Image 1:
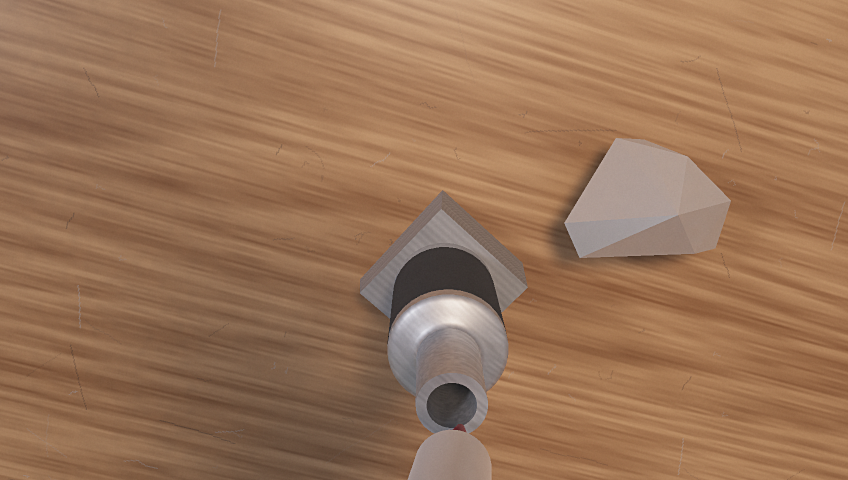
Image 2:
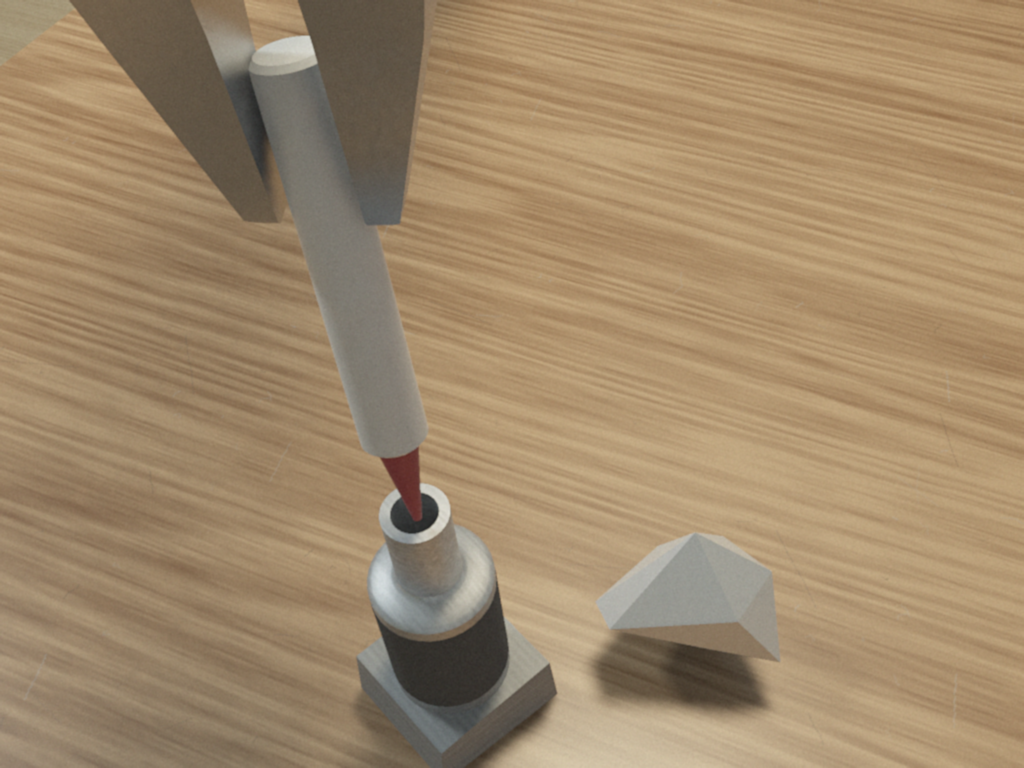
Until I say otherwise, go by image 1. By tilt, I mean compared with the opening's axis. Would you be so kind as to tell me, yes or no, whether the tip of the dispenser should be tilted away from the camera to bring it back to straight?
No

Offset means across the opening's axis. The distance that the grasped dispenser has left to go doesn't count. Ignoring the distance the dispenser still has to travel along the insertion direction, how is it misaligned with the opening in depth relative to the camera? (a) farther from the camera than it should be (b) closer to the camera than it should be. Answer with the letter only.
a

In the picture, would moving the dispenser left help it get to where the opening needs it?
Yes

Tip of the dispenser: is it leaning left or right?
Right.

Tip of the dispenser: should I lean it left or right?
Left.

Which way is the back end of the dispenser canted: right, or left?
It's canted left.
